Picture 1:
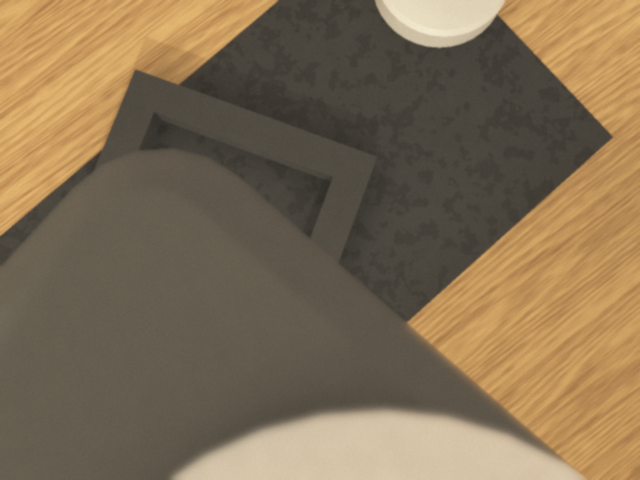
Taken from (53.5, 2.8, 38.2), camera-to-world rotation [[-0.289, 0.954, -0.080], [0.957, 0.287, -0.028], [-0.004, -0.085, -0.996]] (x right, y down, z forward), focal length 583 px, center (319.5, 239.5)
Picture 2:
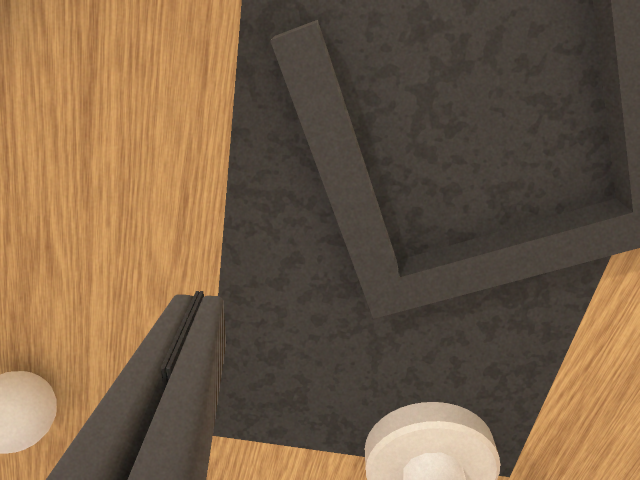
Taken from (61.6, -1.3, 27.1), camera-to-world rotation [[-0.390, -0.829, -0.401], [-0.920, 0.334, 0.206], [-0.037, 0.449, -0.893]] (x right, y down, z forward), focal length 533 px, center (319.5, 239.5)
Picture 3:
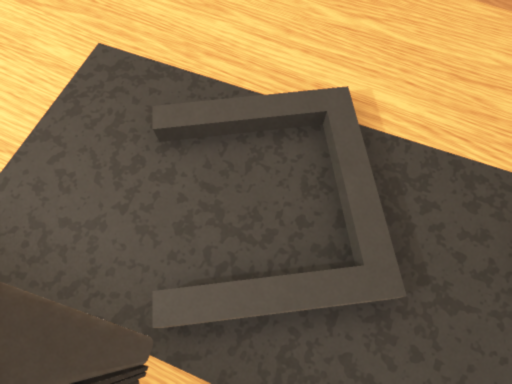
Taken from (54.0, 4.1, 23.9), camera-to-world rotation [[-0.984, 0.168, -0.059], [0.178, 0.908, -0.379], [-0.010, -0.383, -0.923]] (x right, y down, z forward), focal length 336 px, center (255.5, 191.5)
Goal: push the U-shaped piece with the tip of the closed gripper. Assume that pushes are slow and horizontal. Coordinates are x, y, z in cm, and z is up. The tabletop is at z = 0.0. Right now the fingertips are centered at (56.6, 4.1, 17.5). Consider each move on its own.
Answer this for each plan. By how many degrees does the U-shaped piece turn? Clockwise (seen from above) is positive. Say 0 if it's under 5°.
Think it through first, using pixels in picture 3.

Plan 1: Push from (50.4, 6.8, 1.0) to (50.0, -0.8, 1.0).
Center of mass: (289, 191)
Path: (324, 368) to (303, 245)
Looking along the push, its line passes 0.3 cm right of the center of mass.
That leaves almost no lever to turn it.
Answer: 0

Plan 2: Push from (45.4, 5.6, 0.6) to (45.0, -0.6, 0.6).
Center of mass: (289, 191)
Path: (395, 330) to (371, 236)
Looking along the push, its line passes 5.3 cm right of the center of mass.
Pushing on the right turns it counterclockwise.
Answer: -12

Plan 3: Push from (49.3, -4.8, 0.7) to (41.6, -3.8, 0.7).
Center of mass: (289, 191)
Path: (299, 192) to (402, 187)
The line of the push goes through the center of mass.
That leaves almost no lever to turn it.
Answer: 0
